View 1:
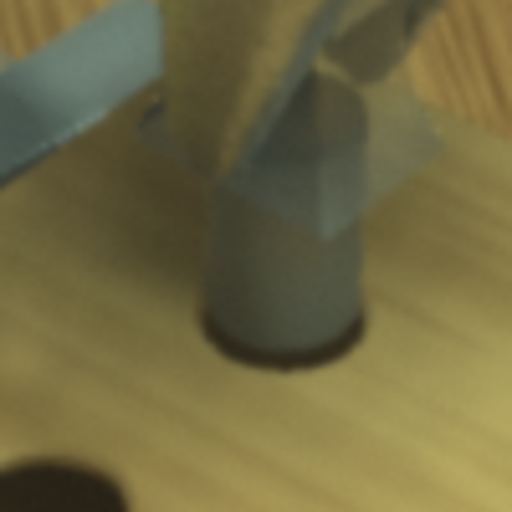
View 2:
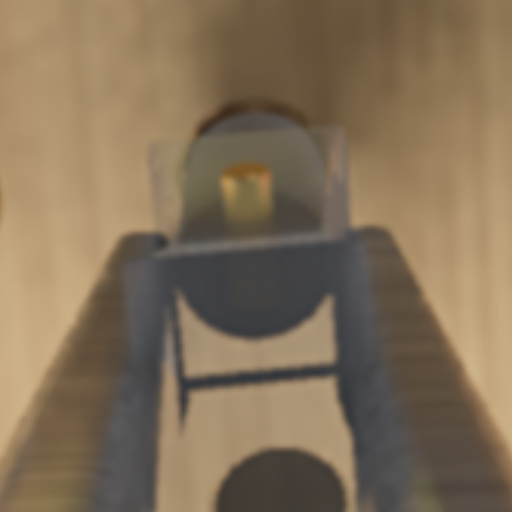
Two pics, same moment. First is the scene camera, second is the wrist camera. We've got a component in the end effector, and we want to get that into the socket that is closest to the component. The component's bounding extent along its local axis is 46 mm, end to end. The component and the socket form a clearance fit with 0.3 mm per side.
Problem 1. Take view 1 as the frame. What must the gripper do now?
It's lined up and straight, so guide it straight in.
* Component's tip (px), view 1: (283, 303)
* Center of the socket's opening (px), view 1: (283, 314)
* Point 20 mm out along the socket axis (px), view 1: (287, 151)
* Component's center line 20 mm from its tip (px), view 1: (287, 140)
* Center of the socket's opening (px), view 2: (255, 172)
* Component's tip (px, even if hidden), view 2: (255, 176)
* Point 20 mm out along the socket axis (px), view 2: (256, 246)
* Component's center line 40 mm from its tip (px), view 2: (256, 353)
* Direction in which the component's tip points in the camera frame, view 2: [-0.11, -0.21, 0.97]
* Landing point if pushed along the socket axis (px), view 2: (255, 172)
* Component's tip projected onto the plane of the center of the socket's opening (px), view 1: (282, 314)

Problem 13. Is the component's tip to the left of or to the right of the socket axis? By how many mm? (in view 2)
0.0 mm
